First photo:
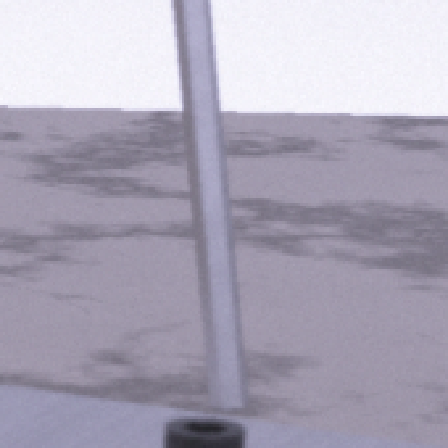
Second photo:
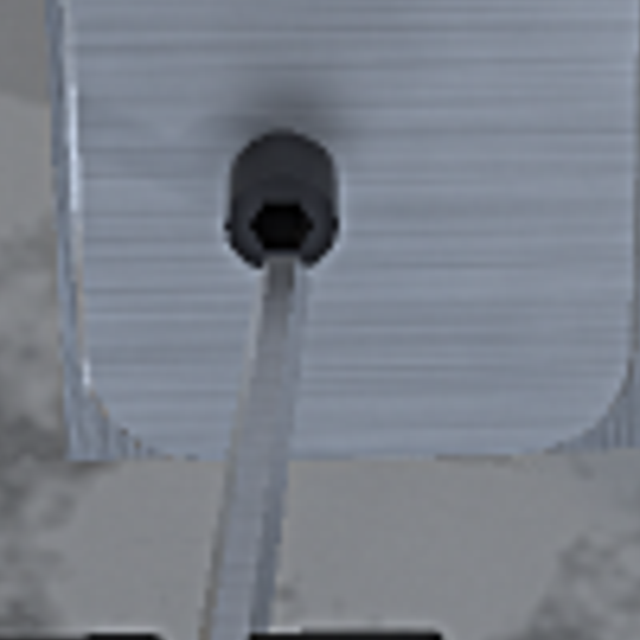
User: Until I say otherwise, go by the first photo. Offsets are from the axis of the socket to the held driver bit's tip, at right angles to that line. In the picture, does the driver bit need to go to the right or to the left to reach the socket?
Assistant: It needs to go to the left.

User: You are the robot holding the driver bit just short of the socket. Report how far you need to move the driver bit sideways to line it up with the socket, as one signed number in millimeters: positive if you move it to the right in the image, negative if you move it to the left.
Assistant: -2.2 mm

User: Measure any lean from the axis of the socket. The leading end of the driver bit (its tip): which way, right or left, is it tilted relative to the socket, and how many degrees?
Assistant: Right, 8°
